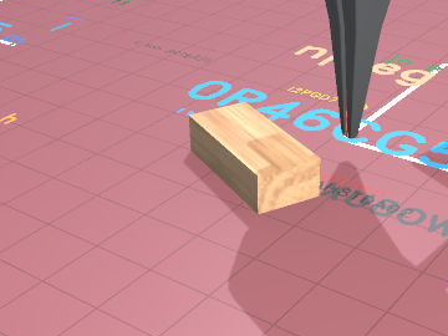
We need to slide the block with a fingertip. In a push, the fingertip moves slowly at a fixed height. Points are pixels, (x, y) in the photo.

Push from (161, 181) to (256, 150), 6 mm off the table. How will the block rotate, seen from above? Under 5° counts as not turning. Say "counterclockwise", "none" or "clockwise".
clockwise
